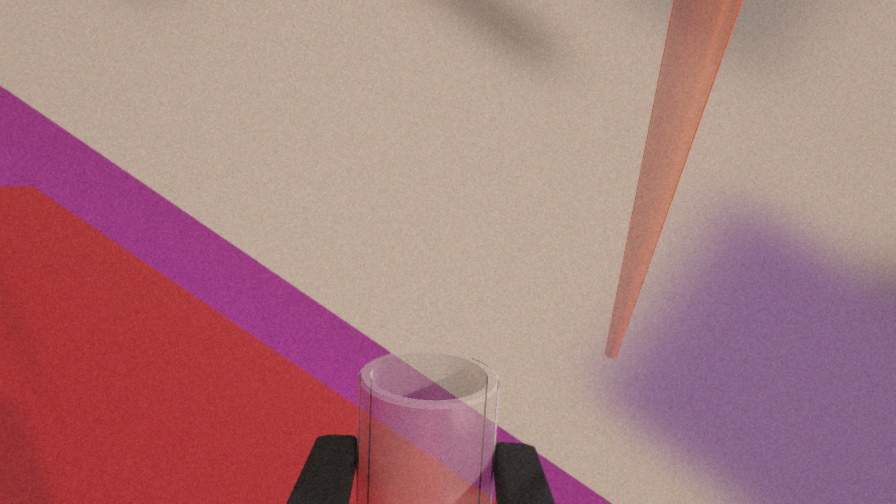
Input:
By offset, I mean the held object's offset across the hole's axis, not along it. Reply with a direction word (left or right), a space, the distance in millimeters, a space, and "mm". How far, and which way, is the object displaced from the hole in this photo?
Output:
right 22.1 mm

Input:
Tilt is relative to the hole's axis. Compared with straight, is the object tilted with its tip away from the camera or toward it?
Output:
It's tilted with its tip away from the camera.

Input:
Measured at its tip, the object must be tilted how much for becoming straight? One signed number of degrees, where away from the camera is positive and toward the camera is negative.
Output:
-10°

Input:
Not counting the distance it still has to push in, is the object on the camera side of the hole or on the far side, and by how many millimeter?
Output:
On the far side, 7.2 mm.

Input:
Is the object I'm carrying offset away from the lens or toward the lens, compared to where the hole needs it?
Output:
It's offset away from the lens.

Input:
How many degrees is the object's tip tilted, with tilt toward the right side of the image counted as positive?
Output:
-7°

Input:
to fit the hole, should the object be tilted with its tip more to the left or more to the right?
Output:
right
